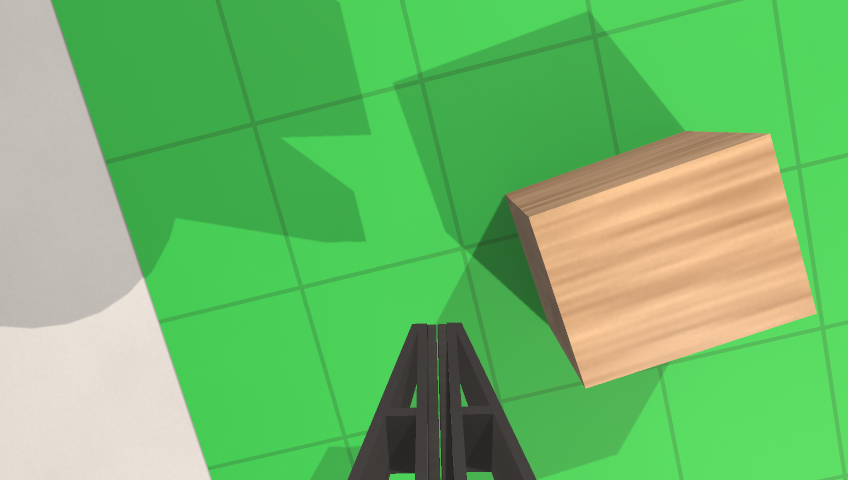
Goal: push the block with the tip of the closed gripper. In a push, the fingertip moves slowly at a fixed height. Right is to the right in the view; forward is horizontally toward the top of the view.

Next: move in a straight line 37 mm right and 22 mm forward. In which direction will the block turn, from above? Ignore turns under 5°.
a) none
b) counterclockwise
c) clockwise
c

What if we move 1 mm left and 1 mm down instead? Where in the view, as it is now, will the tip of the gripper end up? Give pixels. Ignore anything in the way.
(429, 342)

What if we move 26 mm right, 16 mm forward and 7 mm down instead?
(575, 253)

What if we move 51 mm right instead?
(714, 344)
